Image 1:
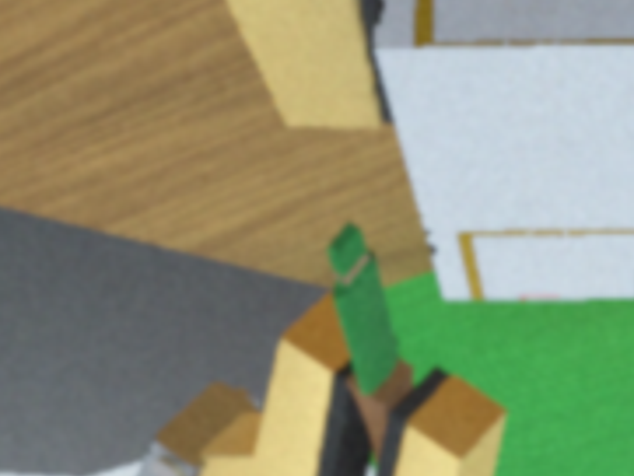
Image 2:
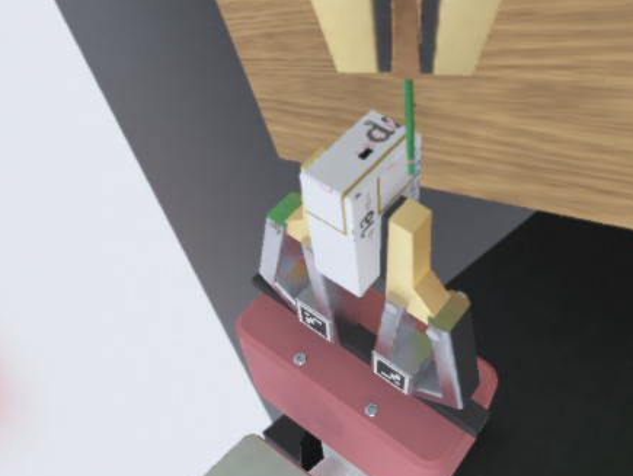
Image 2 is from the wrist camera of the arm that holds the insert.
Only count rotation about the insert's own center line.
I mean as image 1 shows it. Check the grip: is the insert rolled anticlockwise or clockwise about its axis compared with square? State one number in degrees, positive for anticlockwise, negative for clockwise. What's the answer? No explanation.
0

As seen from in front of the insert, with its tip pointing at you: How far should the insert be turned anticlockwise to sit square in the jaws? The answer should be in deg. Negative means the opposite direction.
0
